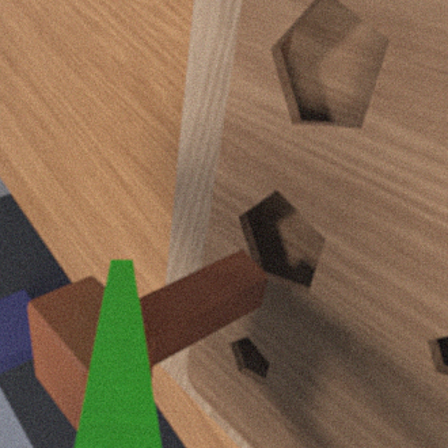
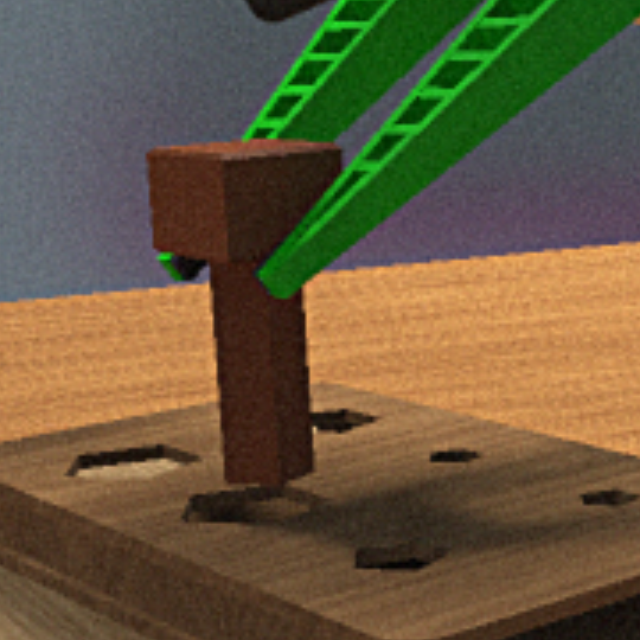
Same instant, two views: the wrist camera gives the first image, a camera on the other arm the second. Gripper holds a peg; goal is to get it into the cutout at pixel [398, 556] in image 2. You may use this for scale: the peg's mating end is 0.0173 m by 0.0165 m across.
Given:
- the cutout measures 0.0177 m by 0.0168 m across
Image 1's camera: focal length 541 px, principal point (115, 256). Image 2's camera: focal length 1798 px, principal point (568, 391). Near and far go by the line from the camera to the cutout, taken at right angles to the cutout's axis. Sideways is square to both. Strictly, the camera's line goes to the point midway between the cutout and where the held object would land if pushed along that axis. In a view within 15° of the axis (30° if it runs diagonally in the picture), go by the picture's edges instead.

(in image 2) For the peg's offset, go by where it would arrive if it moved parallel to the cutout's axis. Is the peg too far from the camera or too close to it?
Too far from the camera, by 30.7 mm.
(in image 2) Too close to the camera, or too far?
Too far.
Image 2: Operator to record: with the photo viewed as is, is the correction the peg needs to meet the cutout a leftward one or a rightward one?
Rightward
